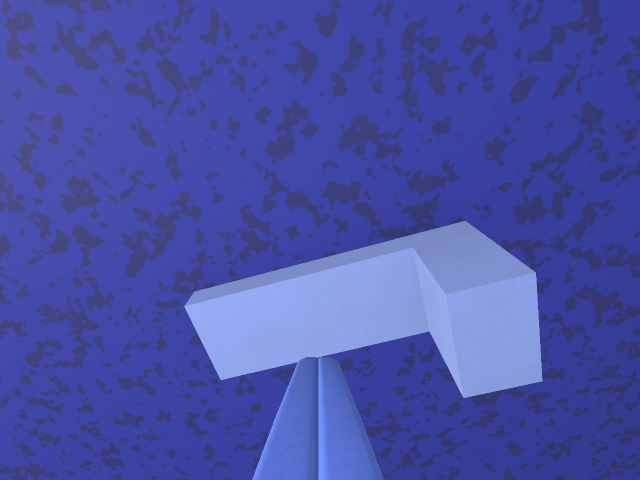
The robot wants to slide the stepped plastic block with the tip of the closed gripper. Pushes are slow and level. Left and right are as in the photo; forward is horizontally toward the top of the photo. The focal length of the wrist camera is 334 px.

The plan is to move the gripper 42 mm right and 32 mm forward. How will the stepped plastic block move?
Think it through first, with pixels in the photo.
The push goes from (318, 366) to (508, 248).
In the photo, it goes mostly right.
The center of mass is at (382, 305). Projected to the push's height, it's at (396, 348).
The push's line passes above the center of mass.
Pushing right, above the center of mass, turns it clockwise.
Answer: It slides, and turns clockwise by about 10° (seen from above).
